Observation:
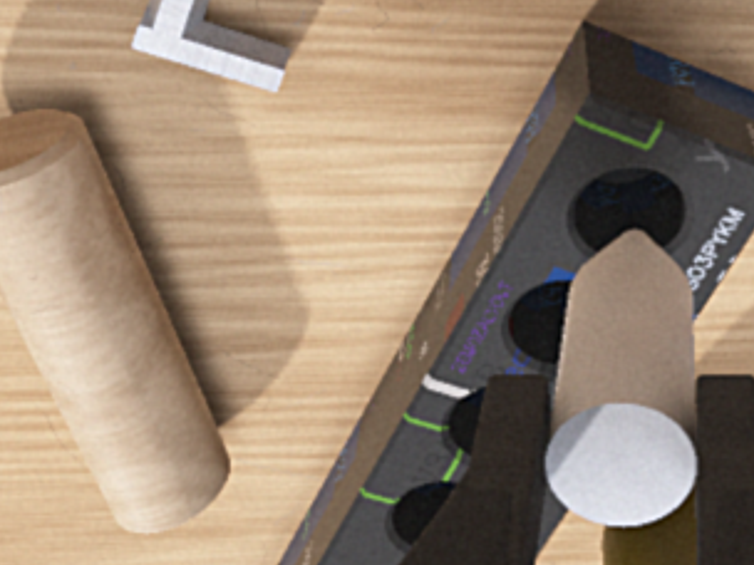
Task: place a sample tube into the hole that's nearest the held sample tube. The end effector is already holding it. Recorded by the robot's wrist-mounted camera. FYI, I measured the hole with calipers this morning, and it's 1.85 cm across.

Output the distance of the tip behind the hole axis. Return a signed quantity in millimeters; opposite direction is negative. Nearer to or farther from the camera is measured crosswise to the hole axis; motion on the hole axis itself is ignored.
-1.3

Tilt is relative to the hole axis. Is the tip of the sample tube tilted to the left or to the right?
The tip is tilted to the right.

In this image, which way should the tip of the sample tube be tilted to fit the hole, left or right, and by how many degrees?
Left, 6 degrees

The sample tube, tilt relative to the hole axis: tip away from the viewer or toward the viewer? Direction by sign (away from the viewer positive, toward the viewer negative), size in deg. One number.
8
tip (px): [634, 242]
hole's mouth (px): [630, 218]
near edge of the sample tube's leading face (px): [633, 229]
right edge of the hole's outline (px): [687, 210]
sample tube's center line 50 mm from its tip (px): [621, 460]
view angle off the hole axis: 37°
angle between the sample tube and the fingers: 0°
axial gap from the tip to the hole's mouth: 8.0 mm
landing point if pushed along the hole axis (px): [630, 211]
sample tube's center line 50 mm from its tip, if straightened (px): [668, 497]
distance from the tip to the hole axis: 1.3 mm
